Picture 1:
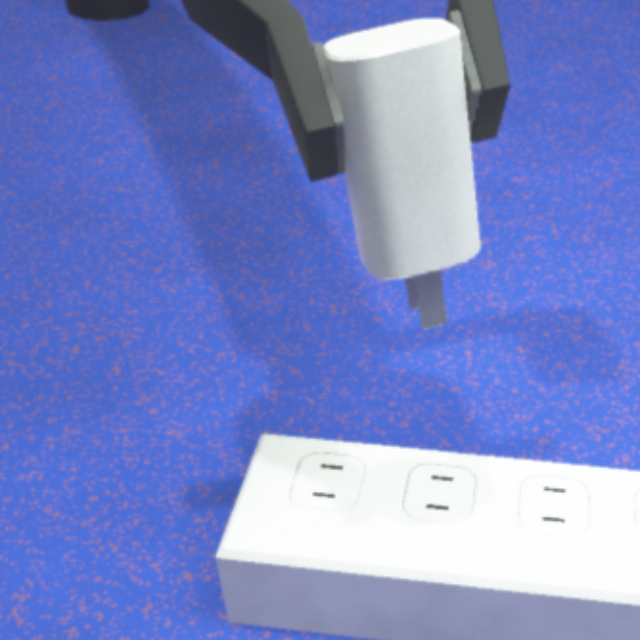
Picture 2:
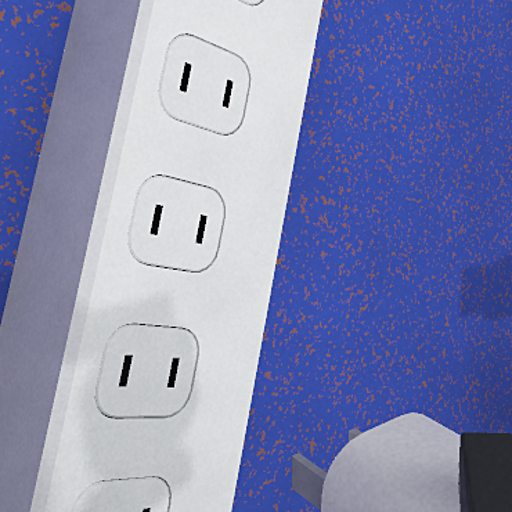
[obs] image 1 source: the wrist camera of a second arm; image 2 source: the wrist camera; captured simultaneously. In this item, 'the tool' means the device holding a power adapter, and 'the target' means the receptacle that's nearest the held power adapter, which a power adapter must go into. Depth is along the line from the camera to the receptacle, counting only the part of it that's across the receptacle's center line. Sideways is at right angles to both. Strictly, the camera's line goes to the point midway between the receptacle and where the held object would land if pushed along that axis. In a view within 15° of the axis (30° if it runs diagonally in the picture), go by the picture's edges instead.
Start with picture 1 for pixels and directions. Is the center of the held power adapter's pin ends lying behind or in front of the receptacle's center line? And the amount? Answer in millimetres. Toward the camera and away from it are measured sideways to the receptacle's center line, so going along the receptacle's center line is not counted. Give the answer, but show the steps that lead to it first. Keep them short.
Picture 1: leading end at [428, 316], receptacle at [439, 492]
Picture 2: leading end at [323, 456], receptacle at [150, 371]
Let g be the gap along the axis, d the offset away from picture 1's camera, and s the offset to the right in picture 1
s ≈ -5.8 mm
In picture 1 it looks 42.8 mm out along the axis: 0.75 g + 0.66 d + 0.01 s = 42.8
In picture 2 it looks 33.7 mm out along the axis: 0.61 g - 0.77 d - 0.21 s = 33.7
Solving: g = 55.5 mm, d = 1.8 mm
Answer: 1.8 mm behind

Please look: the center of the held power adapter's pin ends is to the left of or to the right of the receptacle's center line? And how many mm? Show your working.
Leading end at [428, 316], receptacle at [439, 492]
Gap along the axis ≈ 55.6 mm
Pushed straight in, it lands at [420, 487]
Its miss has a component of 19.6 px to the left
Scale that way ≈ 3.41 px/mm
Offset = 19.6 / 3.41 = 5.7 mm
Answer: 5.7 mm left

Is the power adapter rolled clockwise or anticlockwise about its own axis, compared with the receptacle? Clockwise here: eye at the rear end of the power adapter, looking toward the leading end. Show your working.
Across its leading end, its midline runs from [415, 319] to [440, 313]
Matched to the receptacle, that would run from [415, 317] to [440, 315]
So it's rolled about 21° anticlockwise
Answer: Anticlockwise

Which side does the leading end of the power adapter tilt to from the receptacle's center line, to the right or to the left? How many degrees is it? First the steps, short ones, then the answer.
Leading end at [428, 316]
50 mm back along its center line: [396, 89]
If it were straight, that would be at [437, 96]
The difference has a component of 43.0 px to the left
At about 4.81 px/mm, that's 43.0 / 4.81 = 8.9 mm
Its rear end leans asin(8.9 / 50) = 10° that way, so its leading end points to the right
Answer: 10 deg right

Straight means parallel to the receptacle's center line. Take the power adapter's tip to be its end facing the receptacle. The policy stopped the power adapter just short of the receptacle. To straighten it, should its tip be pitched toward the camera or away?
Its tip should be pitched away from the camera.

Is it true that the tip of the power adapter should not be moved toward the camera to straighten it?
Yes
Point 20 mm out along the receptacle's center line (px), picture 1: [443, 437]
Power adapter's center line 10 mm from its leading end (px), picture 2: [358, 481]
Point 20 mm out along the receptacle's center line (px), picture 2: [207, 387]
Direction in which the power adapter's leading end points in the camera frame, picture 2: [-0.69, -0.18, 0.70]
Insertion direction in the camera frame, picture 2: [-0.80, -0.02, 0.60]
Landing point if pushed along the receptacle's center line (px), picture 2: [139, 398]

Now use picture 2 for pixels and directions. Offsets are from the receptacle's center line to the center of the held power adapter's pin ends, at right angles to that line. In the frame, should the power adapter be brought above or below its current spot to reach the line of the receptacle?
Above

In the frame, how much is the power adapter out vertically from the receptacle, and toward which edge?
6.0 mm, toward the bottom edge

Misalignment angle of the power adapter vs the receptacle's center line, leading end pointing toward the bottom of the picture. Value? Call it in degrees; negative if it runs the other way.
-12
